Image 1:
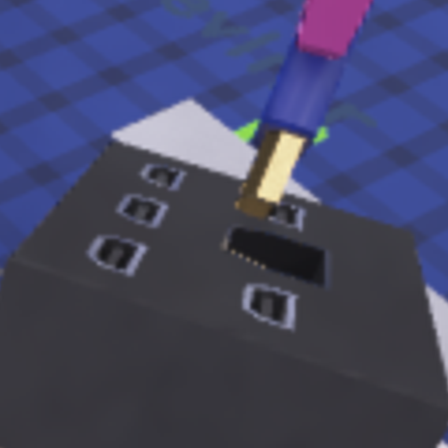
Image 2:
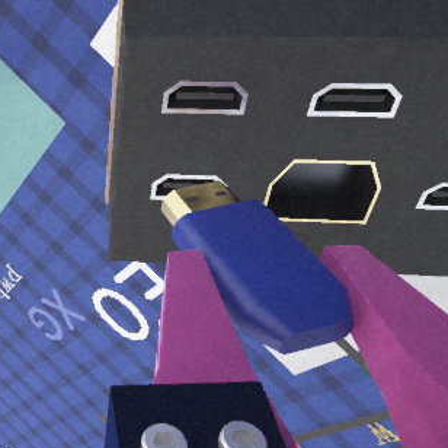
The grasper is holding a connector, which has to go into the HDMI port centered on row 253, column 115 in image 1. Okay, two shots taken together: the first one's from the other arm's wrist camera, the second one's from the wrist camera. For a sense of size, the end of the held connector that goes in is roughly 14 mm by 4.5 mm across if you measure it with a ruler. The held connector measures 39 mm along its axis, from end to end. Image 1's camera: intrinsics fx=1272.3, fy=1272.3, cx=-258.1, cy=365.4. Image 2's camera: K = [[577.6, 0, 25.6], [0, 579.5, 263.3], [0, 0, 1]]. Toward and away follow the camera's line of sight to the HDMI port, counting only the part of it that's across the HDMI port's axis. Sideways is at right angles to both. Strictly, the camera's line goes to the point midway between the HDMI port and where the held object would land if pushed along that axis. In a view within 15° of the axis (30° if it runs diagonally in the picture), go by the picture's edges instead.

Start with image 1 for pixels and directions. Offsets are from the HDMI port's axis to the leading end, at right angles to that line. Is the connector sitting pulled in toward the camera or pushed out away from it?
Pulled in toward the camera, 1 mm.
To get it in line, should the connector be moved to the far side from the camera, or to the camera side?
To the far side from the camera, 1 mm.
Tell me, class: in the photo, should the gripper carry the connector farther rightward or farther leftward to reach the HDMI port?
It should carry it farther leftward.
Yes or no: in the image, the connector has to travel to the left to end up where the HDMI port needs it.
Yes
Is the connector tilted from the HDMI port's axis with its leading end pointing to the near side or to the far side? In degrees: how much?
Near side, 22°
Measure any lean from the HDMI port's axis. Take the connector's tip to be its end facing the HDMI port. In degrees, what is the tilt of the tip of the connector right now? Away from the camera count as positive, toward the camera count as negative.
-22°
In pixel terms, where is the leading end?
[253, 207]
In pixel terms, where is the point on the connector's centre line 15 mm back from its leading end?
[298, 99]
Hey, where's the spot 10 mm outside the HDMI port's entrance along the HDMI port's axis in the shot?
[140, 186]
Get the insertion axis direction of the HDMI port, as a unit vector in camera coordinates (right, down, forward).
[-0.21, 0.88, 0.43]
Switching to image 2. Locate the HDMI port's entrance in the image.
[205, 97]
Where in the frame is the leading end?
[194, 193]
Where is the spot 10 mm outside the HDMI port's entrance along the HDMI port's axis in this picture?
[211, 121]
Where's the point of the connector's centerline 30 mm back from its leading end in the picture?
[281, 296]
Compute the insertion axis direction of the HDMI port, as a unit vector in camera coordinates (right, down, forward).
[0.11, -0.65, 0.75]
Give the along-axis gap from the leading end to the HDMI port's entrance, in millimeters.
12 mm
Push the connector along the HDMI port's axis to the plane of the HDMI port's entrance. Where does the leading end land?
[188, 162]
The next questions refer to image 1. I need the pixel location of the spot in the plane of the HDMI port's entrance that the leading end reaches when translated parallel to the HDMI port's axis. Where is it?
[219, 290]
